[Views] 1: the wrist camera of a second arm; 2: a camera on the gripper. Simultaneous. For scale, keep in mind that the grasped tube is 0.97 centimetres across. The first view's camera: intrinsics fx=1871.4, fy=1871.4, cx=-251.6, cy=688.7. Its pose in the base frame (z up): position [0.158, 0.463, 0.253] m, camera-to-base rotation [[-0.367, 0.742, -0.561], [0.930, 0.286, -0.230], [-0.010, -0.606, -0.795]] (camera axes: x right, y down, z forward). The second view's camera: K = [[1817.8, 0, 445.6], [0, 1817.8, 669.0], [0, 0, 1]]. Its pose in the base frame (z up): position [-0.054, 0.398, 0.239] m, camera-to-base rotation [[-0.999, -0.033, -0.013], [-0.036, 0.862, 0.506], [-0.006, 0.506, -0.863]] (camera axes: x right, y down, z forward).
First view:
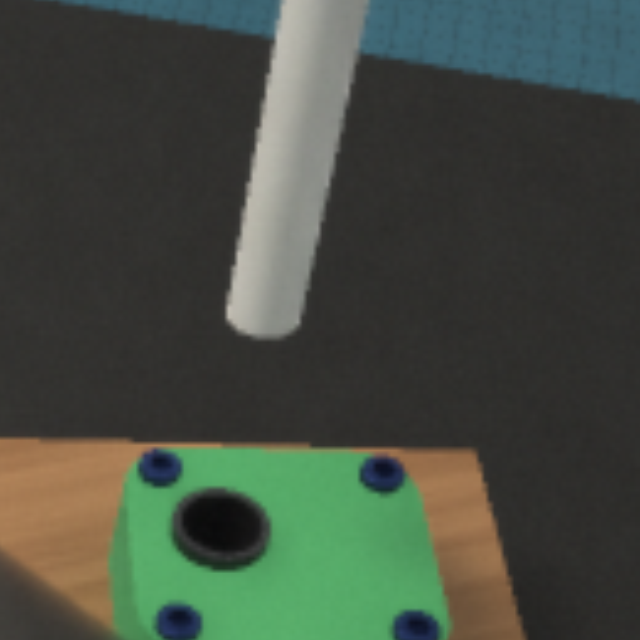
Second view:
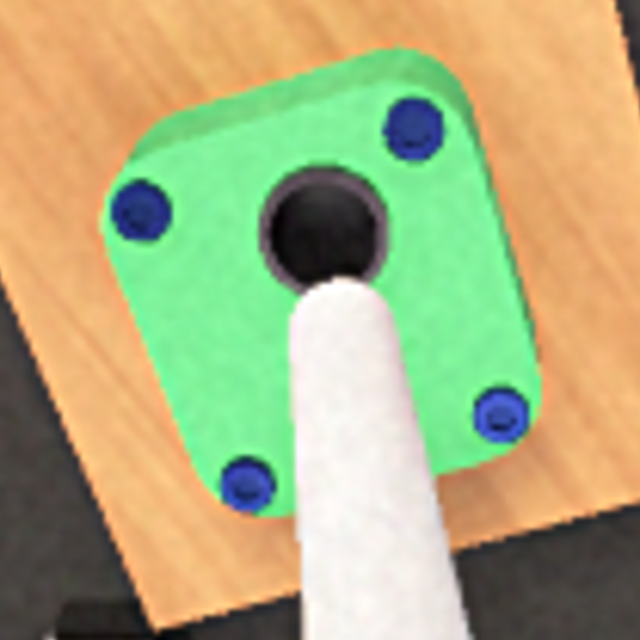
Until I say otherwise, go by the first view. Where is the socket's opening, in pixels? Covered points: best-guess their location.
[221, 523]

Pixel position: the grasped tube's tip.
[263, 316]

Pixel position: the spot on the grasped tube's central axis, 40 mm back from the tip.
[318, 35]

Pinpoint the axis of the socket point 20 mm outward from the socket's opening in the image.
[249, 426]

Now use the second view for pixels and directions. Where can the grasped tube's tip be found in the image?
[343, 333]

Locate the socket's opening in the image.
[323, 236]

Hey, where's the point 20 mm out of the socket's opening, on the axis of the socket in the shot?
[311, 297]

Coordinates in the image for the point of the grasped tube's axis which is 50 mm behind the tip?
[374, 551]

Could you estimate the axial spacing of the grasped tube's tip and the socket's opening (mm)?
36.1 mm

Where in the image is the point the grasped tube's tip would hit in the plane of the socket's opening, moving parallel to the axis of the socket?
[361, 217]

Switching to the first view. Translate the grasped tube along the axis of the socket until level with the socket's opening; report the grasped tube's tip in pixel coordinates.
[212, 500]

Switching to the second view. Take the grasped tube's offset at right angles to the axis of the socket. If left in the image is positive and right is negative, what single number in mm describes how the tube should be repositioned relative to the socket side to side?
+3.6 mm

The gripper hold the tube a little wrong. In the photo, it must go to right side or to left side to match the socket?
Left side

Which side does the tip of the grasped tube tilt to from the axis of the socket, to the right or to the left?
left

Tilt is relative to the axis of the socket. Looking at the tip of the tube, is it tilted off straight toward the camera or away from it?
Away

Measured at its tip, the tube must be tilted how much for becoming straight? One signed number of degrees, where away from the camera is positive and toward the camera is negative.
-5°

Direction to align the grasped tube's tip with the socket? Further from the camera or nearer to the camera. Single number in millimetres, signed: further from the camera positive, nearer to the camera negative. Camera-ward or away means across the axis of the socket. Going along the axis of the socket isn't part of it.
2.9

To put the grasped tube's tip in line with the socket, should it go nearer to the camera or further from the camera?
further

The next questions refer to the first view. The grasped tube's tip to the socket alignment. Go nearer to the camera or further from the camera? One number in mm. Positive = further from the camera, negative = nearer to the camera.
-4.1

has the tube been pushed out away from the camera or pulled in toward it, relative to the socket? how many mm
pushed out away from the camera, 4.1 mm
